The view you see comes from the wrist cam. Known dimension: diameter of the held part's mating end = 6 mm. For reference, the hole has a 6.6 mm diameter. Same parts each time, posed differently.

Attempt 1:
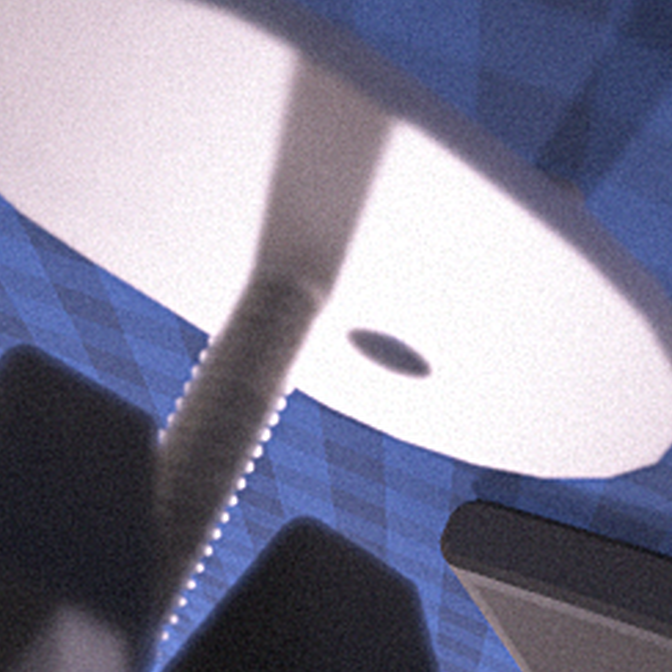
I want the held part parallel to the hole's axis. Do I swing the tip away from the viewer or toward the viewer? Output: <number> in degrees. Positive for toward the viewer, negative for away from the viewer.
0

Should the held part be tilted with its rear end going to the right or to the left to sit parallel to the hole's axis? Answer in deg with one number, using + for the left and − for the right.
0

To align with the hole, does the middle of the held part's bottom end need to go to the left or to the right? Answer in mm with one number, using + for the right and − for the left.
+8

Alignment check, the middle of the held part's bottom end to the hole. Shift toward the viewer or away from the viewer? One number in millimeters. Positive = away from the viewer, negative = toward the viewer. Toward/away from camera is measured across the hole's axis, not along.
+3

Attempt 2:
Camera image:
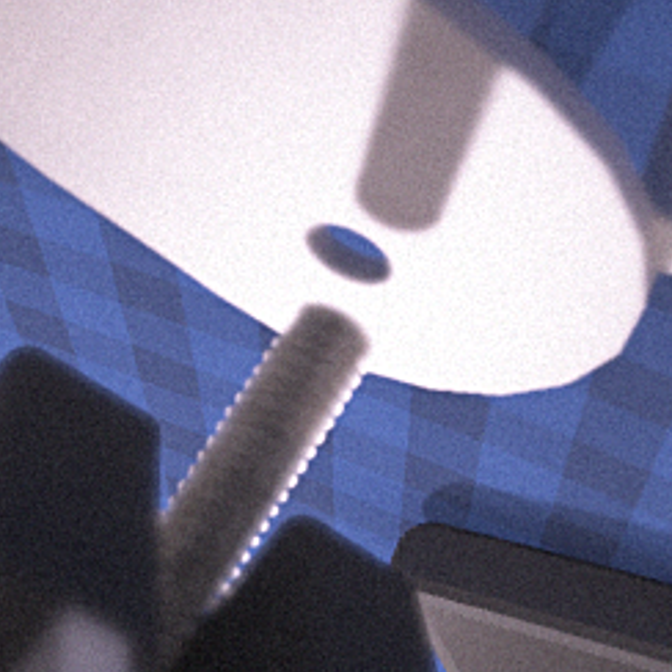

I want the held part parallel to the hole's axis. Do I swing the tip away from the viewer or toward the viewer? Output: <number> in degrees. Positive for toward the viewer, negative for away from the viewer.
-2

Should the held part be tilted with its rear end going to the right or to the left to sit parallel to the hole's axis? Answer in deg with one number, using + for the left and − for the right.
-5

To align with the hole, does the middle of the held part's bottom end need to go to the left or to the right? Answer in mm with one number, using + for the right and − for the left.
-2

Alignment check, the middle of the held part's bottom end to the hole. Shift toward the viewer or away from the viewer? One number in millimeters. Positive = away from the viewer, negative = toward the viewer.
-1

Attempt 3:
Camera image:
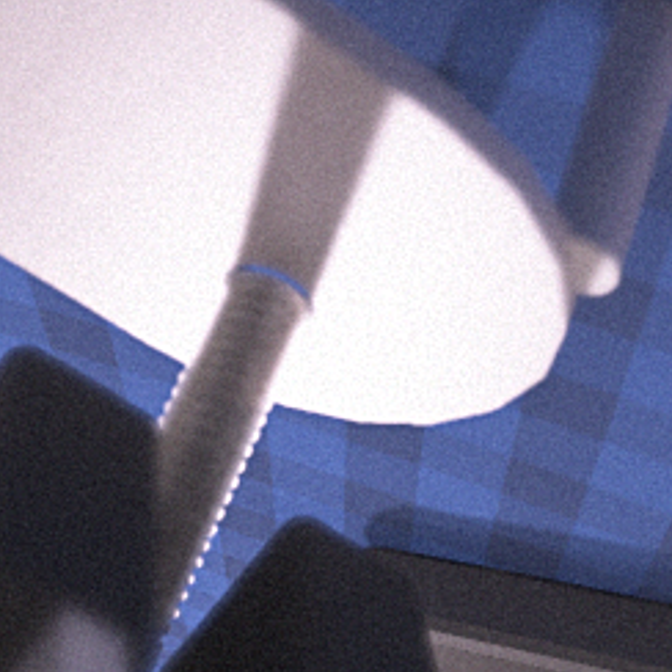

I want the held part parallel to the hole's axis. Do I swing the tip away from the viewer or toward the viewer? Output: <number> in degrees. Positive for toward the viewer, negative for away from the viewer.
0

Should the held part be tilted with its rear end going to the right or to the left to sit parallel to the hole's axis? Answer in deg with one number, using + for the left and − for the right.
0

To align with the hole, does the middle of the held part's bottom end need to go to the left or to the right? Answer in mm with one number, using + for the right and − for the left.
0

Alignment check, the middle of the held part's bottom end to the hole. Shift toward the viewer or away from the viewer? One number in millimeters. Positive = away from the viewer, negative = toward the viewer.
0

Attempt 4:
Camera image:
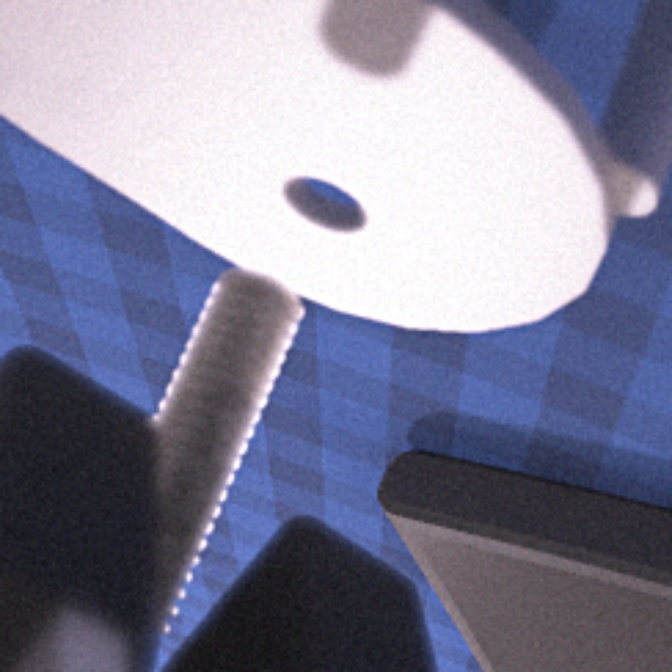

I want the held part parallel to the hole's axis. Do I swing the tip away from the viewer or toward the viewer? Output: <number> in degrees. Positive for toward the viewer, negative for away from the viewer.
+4

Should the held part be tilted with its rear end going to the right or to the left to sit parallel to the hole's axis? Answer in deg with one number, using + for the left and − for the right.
+2

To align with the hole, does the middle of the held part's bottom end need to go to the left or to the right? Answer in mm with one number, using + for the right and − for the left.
+1

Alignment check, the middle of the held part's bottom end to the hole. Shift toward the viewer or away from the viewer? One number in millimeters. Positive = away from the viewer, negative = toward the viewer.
+1

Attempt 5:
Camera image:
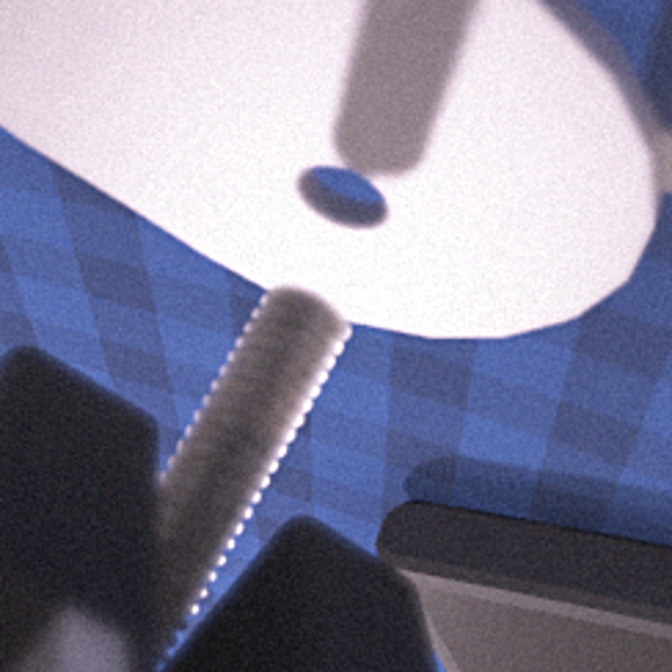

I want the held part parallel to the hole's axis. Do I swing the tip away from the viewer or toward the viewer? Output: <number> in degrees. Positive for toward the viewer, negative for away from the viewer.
-4

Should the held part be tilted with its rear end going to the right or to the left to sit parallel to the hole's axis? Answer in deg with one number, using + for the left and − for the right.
-5

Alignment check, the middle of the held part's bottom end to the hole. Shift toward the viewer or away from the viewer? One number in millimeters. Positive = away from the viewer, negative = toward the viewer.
-4

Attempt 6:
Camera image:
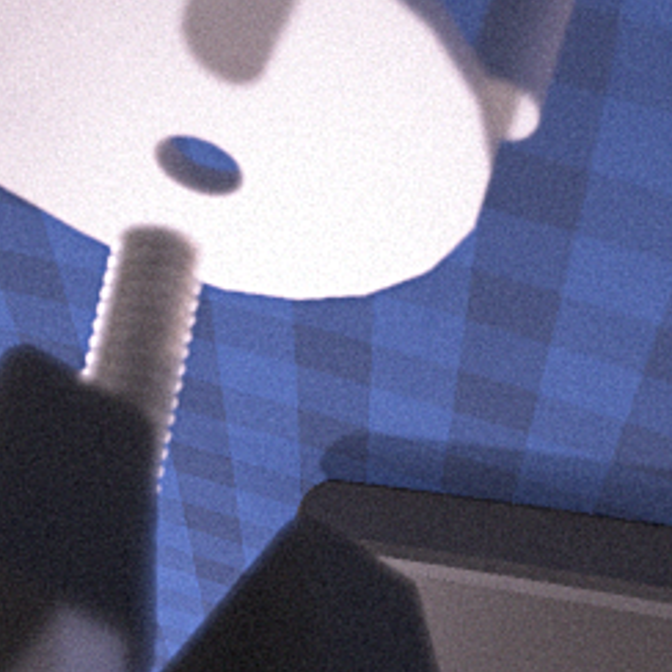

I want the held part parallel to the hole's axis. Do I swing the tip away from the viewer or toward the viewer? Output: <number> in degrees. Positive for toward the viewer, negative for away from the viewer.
-2

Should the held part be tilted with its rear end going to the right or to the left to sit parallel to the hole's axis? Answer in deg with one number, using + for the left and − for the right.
+11

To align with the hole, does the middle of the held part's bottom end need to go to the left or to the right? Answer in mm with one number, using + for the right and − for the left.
0
